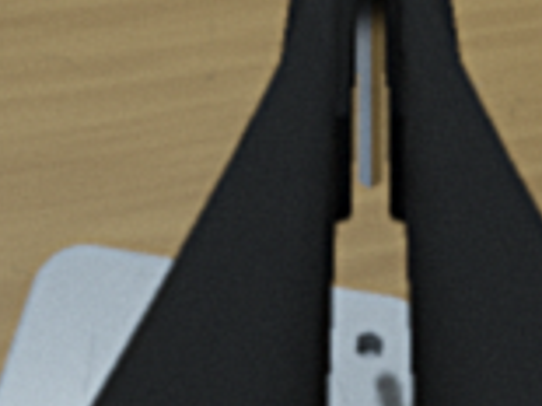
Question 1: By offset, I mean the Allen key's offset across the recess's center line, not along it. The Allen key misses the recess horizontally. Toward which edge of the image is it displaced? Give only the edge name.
left
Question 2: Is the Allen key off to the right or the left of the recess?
It's off to the left.
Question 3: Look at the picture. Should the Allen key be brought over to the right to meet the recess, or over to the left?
right
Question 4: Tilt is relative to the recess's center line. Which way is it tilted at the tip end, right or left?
right
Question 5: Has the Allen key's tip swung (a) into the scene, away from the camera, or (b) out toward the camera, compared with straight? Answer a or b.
a
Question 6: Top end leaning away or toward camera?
toward
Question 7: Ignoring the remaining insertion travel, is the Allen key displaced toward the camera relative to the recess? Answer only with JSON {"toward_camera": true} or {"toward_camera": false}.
{"toward_camera": false}
